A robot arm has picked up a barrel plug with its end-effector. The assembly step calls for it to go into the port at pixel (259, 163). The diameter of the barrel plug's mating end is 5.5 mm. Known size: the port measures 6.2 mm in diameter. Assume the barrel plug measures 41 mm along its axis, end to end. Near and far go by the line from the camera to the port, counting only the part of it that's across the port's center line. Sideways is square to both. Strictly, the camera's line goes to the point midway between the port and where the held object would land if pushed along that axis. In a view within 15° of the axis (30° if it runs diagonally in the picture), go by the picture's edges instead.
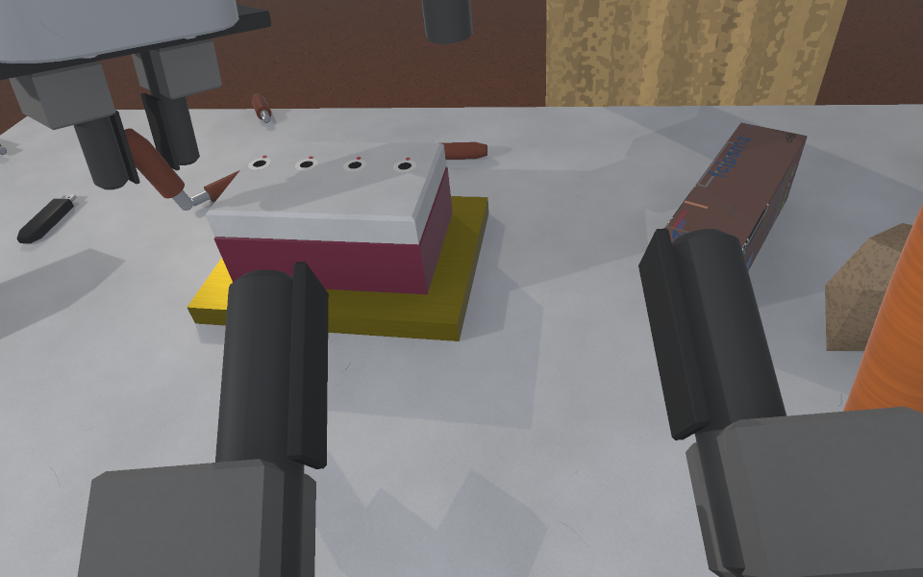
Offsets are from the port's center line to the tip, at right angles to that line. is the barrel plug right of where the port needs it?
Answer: no
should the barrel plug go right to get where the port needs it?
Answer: yes
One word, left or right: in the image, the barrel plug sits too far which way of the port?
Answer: left
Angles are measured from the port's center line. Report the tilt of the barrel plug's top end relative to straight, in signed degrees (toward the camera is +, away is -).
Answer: +7°
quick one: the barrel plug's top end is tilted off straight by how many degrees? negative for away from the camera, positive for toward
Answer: +7°
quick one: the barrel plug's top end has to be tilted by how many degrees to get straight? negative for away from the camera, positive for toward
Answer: -7°
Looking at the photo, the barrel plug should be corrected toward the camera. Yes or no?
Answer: No
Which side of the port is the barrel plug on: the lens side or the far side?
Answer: the lens side
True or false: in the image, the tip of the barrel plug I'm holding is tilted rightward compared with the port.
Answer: True
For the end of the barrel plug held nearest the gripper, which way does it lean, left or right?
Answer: left
